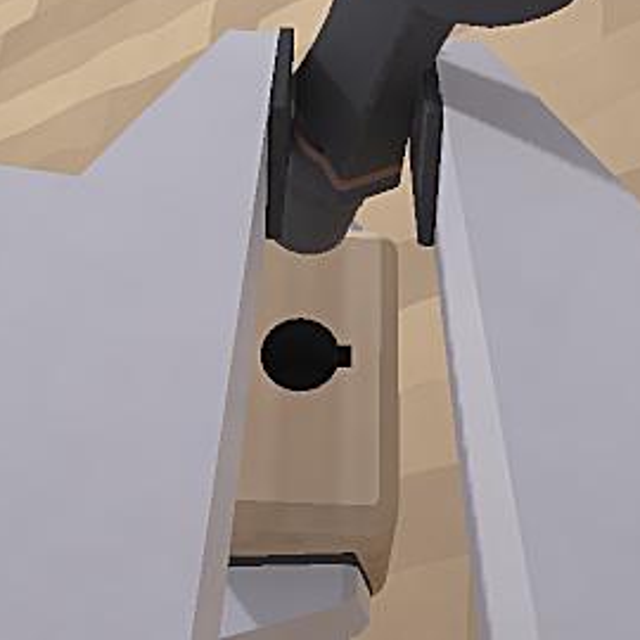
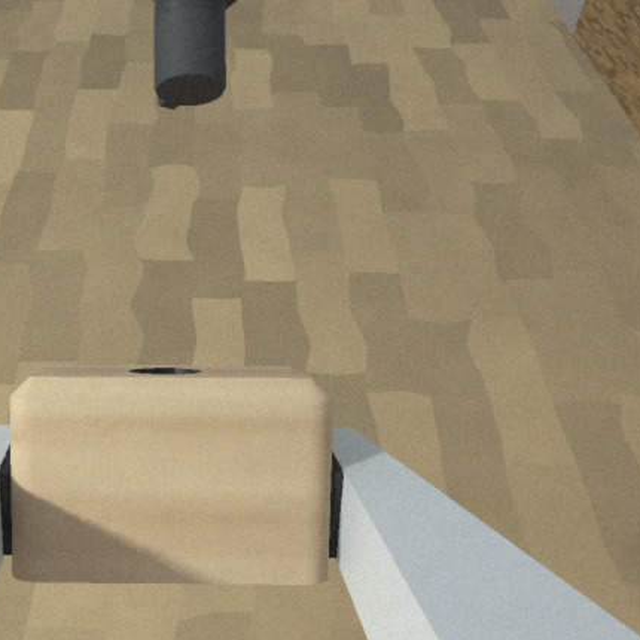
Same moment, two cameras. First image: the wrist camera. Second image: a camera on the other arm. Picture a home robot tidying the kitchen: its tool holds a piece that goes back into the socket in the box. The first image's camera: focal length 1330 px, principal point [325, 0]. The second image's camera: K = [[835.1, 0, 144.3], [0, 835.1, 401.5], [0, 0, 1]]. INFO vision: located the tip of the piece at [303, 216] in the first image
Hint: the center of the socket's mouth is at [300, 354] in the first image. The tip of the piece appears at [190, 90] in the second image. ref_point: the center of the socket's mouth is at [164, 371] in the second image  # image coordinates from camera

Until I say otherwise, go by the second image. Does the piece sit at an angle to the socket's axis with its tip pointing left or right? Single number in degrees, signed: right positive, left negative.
+1
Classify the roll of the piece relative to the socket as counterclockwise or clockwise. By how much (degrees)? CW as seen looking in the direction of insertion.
30 degrees counterclockwise
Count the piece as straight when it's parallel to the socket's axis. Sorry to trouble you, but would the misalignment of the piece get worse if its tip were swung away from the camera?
No
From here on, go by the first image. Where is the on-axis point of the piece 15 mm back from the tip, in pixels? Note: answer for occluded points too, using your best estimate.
[348, 111]
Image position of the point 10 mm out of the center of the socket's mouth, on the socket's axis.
[301, 306]
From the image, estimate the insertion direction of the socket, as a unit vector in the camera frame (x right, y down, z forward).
[-0.03, 0.66, 0.75]
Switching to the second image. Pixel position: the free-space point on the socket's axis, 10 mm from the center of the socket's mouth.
[165, 279]
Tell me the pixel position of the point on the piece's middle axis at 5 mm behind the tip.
[189, 45]
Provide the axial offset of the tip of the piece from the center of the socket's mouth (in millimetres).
29.9
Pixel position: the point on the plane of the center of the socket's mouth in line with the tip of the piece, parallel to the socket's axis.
[186, 371]
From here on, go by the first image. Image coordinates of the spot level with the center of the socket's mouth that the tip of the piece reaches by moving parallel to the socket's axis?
[299, 376]
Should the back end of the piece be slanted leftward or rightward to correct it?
It should be slanted leftward.
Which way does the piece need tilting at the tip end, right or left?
Right
